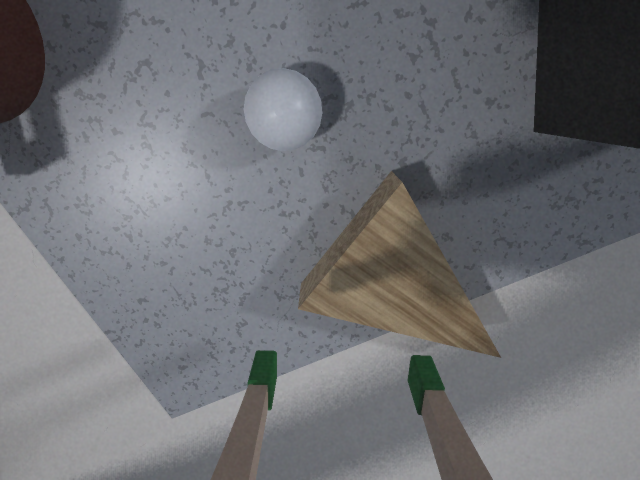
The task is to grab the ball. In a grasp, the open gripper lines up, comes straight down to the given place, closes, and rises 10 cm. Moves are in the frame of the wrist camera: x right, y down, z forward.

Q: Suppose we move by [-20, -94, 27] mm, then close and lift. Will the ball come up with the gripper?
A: Yes.

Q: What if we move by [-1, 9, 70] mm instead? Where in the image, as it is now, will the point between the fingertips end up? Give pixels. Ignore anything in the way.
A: [332, 339]

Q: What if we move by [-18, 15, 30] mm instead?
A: [297, 378]

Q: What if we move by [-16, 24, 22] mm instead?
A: [301, 406]

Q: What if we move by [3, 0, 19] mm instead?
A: [348, 350]

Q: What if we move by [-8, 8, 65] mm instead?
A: [319, 339]

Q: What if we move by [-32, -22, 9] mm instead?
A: [254, 298]

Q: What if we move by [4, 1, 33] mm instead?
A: [348, 343]
